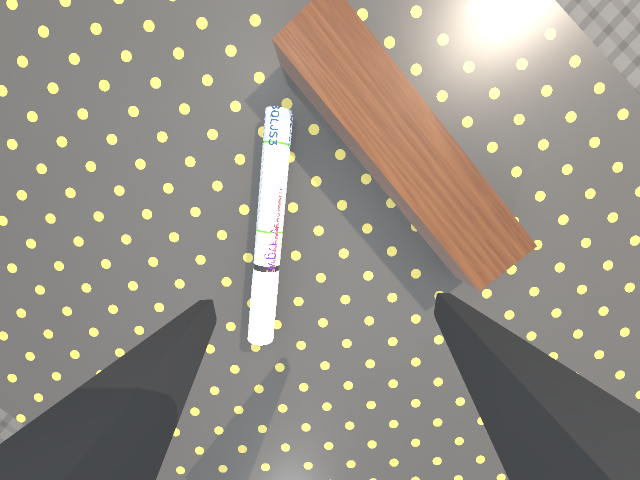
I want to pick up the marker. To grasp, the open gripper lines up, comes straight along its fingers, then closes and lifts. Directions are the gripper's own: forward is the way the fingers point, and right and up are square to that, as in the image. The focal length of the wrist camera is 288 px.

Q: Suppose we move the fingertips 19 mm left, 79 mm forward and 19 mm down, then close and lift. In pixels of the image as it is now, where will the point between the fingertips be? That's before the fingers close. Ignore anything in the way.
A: [293, 255]

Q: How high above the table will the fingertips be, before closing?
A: 6 mm

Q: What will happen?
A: It's held firmly, and lifts cleanly.

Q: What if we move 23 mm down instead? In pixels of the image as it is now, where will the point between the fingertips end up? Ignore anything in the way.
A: [326, 357]

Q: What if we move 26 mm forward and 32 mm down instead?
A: [325, 330]
